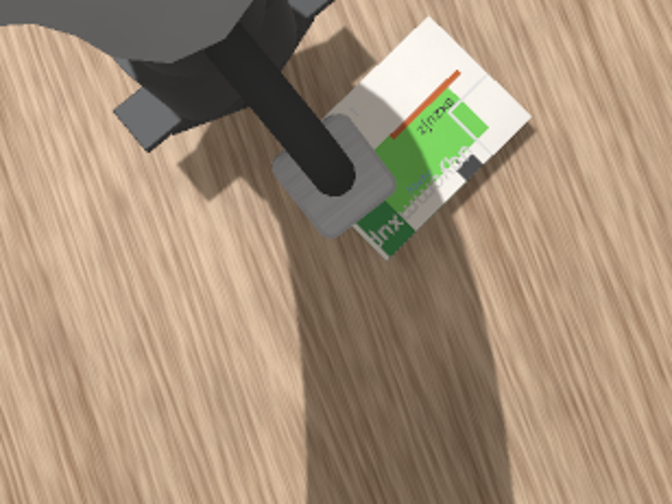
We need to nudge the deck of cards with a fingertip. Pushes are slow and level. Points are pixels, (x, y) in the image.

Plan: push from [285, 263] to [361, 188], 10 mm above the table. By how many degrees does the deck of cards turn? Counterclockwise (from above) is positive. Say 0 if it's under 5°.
0
